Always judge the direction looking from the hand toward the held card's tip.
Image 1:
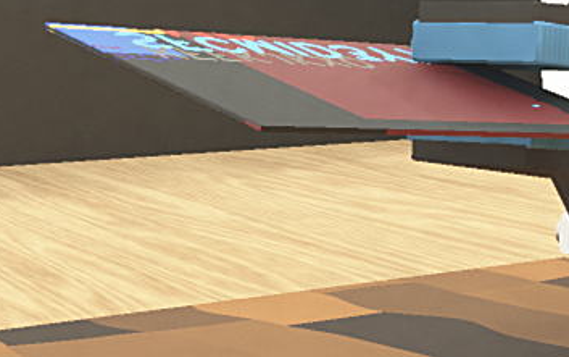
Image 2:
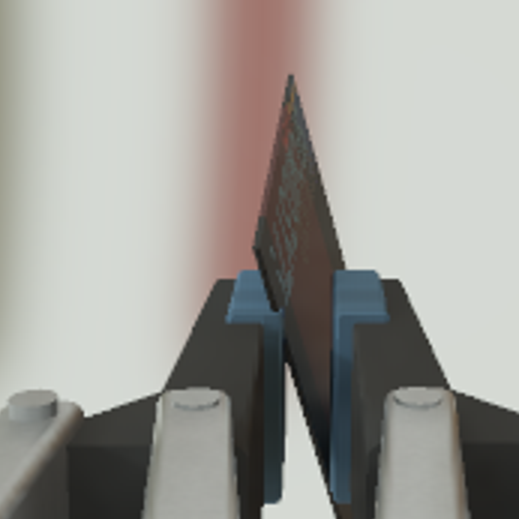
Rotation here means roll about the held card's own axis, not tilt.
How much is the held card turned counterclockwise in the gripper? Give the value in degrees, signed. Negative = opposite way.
15
